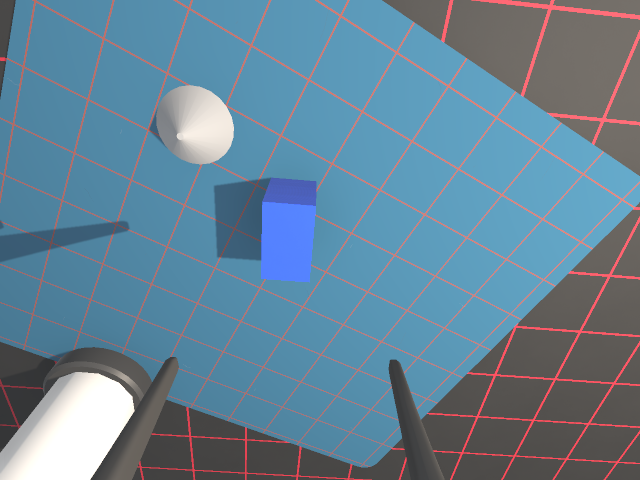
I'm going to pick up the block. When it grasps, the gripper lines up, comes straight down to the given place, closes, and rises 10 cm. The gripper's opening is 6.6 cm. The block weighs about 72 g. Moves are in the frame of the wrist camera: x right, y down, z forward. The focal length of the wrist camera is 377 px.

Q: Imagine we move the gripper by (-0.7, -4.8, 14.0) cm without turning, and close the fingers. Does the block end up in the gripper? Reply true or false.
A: true
